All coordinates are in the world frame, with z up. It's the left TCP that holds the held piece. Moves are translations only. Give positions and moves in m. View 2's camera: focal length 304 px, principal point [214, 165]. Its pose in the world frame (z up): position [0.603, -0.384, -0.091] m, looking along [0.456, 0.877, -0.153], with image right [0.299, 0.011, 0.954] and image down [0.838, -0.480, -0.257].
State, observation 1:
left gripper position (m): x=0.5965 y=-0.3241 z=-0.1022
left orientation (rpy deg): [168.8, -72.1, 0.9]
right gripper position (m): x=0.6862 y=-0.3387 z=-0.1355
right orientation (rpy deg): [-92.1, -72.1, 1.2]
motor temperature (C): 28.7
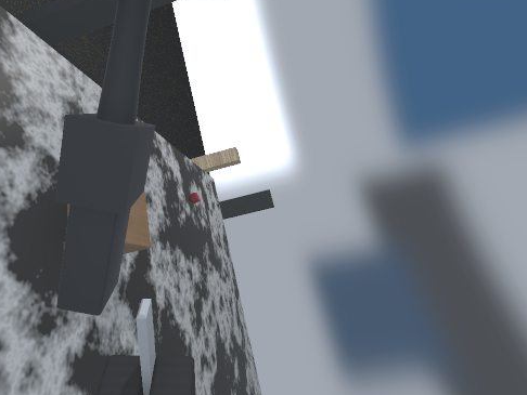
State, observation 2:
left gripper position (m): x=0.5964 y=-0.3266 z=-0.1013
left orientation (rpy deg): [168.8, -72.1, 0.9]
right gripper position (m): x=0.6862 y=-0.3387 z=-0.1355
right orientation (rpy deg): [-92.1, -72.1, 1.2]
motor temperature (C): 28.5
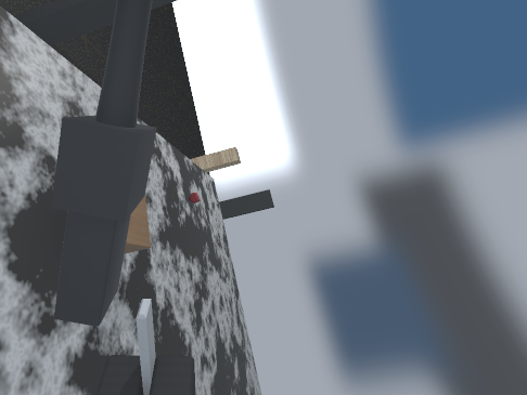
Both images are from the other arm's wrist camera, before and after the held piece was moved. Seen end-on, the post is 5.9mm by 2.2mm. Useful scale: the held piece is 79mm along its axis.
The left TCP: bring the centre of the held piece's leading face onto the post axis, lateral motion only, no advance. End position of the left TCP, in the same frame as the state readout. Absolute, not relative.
x=0.6002 y=-0.3203 z=-0.0927
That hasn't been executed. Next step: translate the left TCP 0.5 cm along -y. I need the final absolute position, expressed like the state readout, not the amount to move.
x=0.5964 y=-0.3316 z=-0.1013
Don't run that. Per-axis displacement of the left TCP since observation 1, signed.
x=-0.0001 y=-0.0025 z=0.0009
